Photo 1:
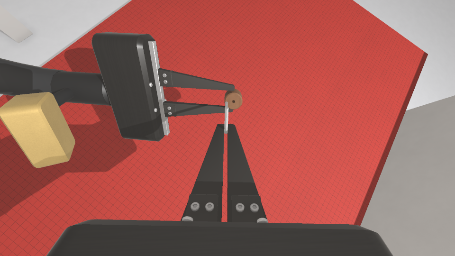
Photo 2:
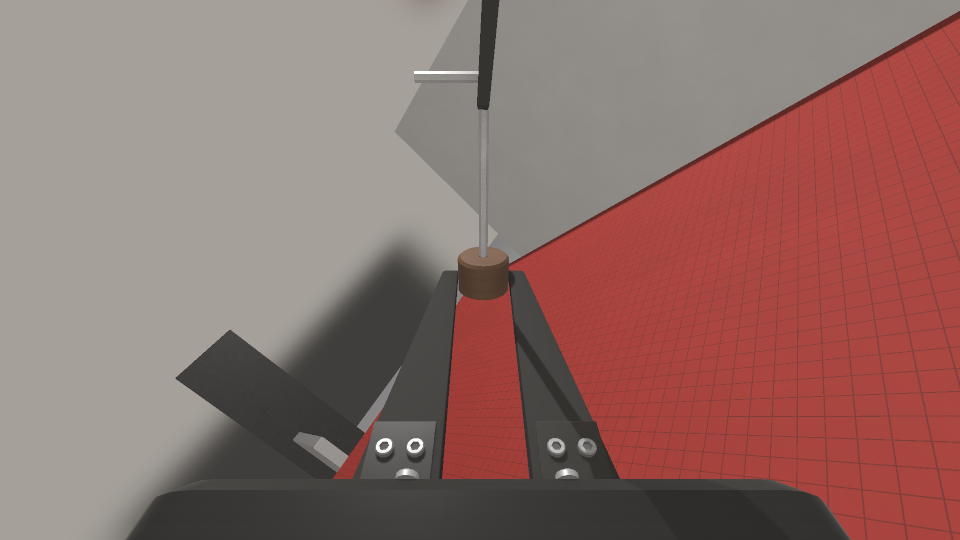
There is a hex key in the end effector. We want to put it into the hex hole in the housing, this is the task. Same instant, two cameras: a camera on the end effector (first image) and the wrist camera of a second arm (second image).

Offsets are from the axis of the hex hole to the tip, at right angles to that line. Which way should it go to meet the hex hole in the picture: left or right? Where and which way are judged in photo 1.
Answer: Right

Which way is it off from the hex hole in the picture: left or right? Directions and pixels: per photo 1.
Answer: Left
